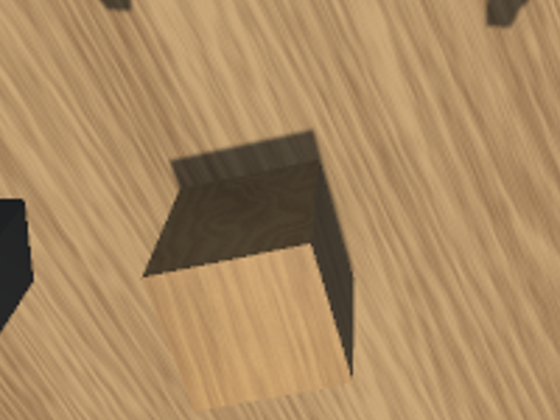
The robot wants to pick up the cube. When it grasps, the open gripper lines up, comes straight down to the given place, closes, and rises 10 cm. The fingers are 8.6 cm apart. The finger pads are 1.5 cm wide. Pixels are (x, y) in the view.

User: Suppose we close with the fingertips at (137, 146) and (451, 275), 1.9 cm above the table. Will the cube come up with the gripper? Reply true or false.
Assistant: false
